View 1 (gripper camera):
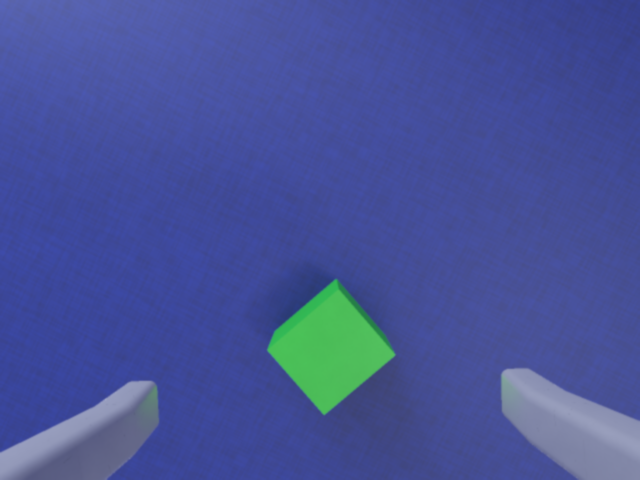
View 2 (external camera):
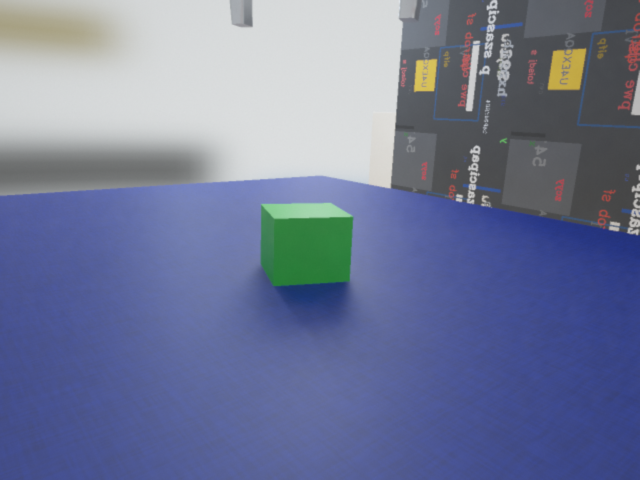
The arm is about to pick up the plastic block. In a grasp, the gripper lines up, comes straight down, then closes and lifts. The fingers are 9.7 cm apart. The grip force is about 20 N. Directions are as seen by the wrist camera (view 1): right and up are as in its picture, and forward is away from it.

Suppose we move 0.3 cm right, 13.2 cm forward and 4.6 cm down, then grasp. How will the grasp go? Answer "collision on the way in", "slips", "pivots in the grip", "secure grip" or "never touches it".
slips

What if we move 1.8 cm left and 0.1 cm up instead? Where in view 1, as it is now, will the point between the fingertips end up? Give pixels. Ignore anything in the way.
(265, 394)

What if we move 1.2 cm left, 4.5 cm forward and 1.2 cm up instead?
(294, 329)

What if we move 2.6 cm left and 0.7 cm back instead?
(232, 406)

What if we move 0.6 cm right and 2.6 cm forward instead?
(346, 374)
